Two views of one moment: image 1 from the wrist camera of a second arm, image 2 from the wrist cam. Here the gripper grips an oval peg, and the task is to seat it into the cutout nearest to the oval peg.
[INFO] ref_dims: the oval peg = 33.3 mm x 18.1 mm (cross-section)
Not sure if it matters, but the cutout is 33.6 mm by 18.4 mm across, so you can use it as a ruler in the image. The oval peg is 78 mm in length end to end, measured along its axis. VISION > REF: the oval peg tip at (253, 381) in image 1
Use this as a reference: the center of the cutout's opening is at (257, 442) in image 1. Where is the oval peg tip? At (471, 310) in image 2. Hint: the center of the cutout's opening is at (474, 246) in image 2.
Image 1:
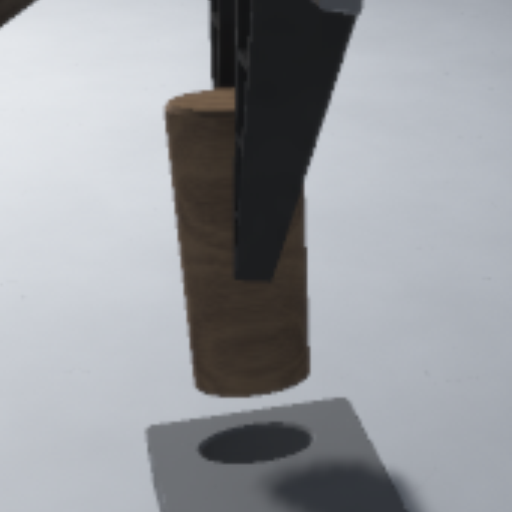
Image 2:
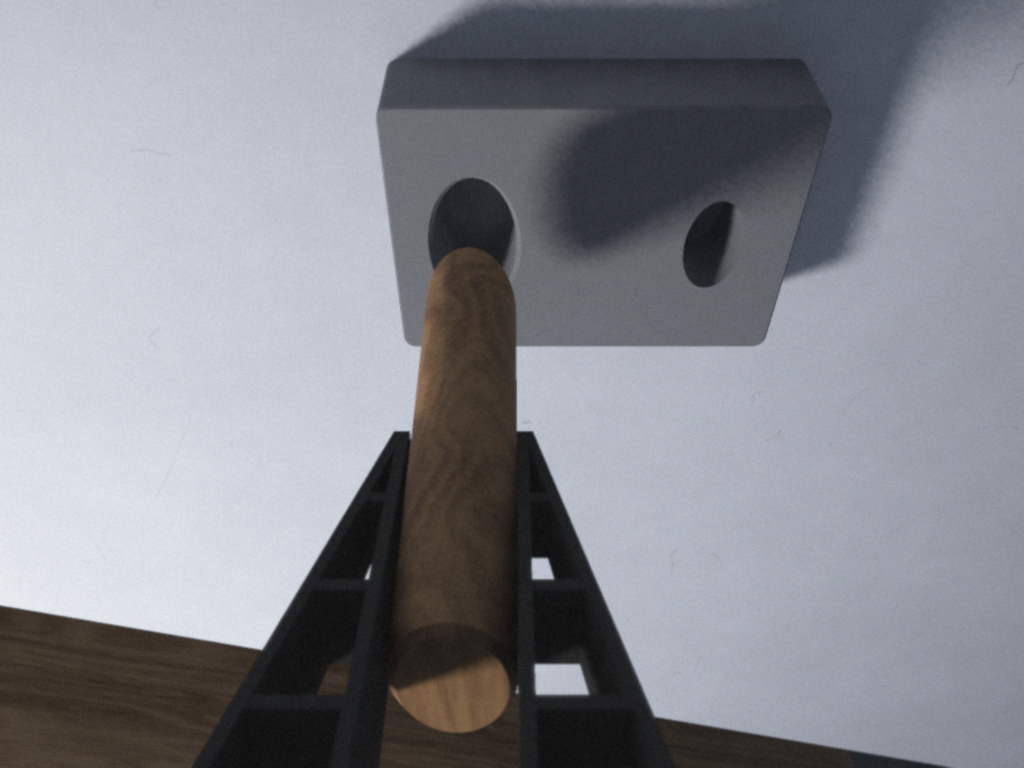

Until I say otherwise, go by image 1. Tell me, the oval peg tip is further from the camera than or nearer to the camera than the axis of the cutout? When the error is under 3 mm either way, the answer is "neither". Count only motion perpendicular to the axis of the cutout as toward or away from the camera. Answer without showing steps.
neither
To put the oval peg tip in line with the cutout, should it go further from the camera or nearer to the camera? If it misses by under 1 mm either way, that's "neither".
neither
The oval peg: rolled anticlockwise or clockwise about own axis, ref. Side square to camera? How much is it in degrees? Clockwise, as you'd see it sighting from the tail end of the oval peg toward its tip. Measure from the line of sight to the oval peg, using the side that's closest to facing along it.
10° anticlockwise
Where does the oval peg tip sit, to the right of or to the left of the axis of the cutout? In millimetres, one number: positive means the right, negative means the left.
0.0
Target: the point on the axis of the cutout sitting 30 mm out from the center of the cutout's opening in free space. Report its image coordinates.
(251, 354)
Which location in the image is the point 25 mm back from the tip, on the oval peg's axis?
(247, 301)
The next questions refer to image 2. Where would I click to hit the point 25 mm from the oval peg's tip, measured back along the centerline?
(466, 401)
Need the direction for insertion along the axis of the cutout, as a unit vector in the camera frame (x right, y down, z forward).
[0.00, -0.73, 0.69]
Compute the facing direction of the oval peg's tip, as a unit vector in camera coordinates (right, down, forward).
[0.00, -0.72, 0.69]
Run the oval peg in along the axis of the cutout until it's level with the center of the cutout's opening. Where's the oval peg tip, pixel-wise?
(474, 246)
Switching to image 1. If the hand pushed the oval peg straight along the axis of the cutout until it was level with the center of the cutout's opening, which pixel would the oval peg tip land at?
(257, 442)
